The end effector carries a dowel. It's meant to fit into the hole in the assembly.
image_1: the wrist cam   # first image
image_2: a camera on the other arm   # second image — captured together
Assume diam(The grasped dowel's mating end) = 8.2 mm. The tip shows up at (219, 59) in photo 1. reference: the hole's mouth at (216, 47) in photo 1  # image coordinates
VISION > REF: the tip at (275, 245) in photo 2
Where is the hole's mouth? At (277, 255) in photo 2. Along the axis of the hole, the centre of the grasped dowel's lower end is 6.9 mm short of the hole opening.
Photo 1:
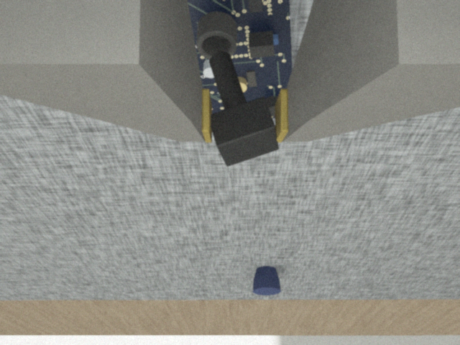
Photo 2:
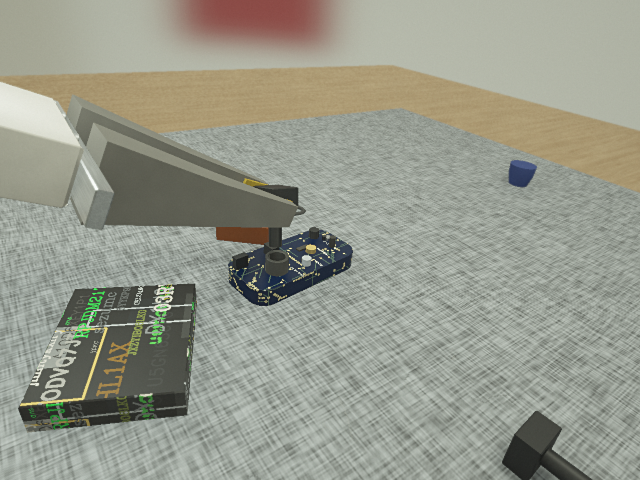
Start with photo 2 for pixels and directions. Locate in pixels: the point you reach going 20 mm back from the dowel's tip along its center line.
(275, 214)
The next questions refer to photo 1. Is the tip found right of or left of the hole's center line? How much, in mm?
1 mm right
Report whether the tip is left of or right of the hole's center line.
right
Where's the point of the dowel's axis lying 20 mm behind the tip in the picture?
(235, 105)
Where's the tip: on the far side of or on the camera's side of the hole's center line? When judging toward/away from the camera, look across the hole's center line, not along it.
camera's side
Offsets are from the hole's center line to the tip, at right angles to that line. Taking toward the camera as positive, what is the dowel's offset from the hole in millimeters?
1 mm
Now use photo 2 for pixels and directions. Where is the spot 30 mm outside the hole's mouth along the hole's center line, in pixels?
(278, 213)
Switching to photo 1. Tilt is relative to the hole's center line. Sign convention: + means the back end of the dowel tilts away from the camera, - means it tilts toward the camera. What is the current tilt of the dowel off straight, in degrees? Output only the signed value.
+8
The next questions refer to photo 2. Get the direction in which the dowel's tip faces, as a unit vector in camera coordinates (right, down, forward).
[-0.03, 0.98, 0.20]
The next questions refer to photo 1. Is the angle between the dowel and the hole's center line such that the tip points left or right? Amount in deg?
17° left
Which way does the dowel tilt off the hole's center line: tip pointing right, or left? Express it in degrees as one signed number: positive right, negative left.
-17
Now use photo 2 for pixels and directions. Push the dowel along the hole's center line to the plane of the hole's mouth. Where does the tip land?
(275, 255)
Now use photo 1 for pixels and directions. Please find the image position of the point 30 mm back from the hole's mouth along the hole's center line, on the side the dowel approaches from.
(214, 111)
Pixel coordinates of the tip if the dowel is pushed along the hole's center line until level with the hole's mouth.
(220, 45)
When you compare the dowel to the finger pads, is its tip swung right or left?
left
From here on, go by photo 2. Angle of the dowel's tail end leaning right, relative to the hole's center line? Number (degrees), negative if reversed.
-1
